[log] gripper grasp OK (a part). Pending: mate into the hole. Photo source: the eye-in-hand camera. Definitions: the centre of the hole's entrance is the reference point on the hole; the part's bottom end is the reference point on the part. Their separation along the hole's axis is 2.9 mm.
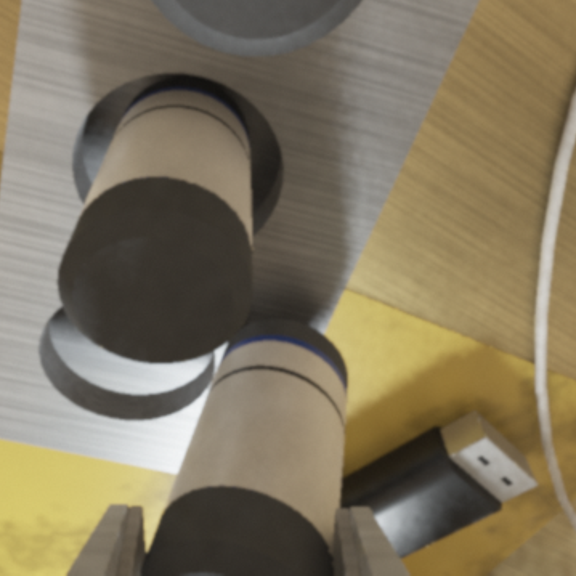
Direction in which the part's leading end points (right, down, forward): [0.22, -0.37, 0.90]
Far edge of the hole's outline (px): (128, 420)
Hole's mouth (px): (127, 359)
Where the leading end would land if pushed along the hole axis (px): (284, 352)

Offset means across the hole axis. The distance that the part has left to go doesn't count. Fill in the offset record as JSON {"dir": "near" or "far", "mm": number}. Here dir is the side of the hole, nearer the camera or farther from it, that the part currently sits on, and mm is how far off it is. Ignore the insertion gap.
{"dir": "near", "mm": 3.9}

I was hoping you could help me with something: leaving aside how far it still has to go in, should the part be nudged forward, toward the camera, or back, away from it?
back

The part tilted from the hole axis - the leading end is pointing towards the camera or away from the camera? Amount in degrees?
6° away

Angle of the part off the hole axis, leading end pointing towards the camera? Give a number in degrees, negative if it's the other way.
-6
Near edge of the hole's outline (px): (126, 289)
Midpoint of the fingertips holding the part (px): (238, 559)

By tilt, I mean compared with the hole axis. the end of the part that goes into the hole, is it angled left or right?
right

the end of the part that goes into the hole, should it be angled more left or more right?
left
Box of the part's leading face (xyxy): [236, 322, 336, 405]
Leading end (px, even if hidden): (285, 365)

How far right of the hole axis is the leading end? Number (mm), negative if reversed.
26.1

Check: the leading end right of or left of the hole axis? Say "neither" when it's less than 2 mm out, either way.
Right
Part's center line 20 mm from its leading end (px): (264, 459)
